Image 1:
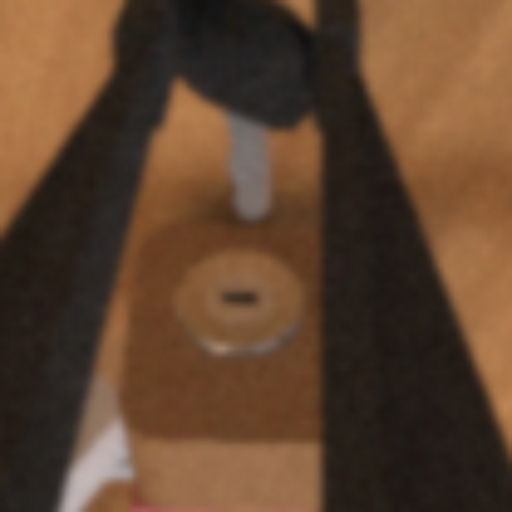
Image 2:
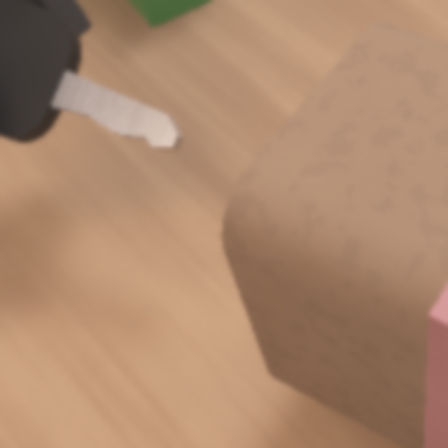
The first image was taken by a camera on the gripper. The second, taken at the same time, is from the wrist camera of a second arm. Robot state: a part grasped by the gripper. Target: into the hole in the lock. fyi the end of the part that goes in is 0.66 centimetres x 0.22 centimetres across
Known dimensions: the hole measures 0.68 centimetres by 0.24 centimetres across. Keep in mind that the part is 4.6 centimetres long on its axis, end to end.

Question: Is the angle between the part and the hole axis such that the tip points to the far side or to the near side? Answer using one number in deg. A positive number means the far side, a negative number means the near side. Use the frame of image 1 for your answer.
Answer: 2

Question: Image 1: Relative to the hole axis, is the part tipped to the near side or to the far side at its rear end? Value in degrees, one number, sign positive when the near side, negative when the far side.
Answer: 2

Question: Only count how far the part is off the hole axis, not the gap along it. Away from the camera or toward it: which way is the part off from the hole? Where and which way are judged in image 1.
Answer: toward

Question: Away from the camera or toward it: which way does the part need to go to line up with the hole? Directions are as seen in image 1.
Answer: away

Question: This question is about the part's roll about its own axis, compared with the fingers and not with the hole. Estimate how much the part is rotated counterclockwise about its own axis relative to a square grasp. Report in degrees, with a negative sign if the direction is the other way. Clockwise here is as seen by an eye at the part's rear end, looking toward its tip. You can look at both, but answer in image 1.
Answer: -30

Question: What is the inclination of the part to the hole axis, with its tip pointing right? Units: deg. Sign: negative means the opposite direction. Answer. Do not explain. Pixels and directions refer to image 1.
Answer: 1

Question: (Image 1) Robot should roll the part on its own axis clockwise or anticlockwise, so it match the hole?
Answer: anticlockwise

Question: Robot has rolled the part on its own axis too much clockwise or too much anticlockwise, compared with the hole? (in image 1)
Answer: clockwise

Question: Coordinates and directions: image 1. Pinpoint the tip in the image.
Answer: [250, 212]

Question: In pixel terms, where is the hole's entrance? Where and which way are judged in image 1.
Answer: [239, 298]

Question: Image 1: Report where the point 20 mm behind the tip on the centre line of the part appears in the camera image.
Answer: [245, 127]

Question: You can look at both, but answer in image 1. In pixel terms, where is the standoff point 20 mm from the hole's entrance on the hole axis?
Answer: [236, 227]

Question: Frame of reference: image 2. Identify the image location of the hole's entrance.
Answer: [316, 232]

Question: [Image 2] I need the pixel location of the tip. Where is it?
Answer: [177, 142]

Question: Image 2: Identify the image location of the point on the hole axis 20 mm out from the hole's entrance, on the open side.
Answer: [210, 183]

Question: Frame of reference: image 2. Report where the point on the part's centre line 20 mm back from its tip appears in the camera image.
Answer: [79, 99]

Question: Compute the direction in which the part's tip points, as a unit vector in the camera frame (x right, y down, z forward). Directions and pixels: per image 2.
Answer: [0.88, 0.41, -0.23]

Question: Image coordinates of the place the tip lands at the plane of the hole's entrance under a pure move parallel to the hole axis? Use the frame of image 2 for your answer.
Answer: [323, 207]

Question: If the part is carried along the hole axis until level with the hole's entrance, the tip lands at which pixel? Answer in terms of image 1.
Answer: [253, 313]

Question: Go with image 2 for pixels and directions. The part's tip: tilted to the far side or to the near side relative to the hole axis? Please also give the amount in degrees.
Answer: 2° to the far side

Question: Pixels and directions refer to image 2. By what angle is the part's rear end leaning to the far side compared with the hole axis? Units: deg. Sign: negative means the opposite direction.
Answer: -2

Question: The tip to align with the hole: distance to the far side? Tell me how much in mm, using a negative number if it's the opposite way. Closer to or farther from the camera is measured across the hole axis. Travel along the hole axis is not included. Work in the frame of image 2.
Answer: 1
